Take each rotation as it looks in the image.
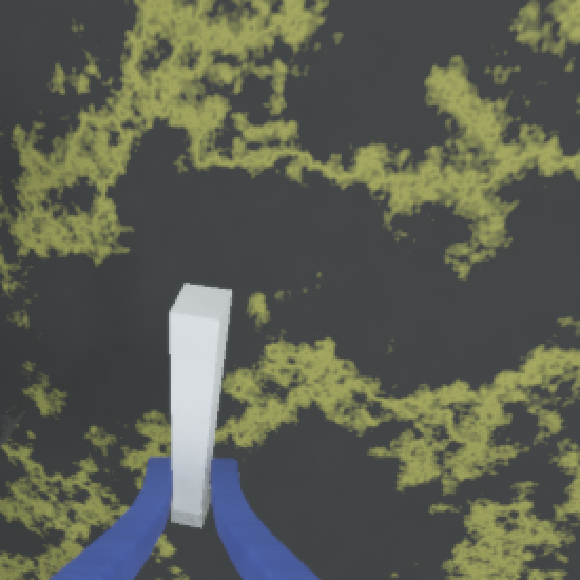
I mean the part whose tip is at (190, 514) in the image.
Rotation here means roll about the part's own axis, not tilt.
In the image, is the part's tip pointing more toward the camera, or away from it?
Away
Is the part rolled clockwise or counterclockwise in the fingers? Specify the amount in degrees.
12.3 deg clockwise
